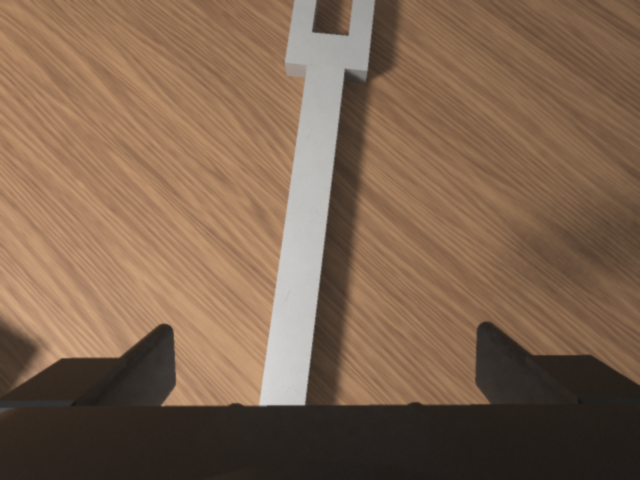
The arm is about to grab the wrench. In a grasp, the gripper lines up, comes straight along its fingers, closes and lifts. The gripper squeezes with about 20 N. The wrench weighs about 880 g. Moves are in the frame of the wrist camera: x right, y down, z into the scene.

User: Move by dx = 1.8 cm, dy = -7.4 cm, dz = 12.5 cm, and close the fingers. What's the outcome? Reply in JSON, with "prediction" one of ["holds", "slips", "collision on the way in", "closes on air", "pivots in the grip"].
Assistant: {"prediction": "holds"}

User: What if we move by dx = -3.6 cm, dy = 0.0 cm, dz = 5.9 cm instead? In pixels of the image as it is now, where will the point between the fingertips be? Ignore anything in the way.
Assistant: (245, 323)

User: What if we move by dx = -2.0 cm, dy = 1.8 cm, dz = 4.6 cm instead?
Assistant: (277, 371)

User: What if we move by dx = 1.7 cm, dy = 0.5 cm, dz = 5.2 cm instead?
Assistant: (361, 337)

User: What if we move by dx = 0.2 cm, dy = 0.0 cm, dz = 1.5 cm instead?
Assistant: (330, 346)
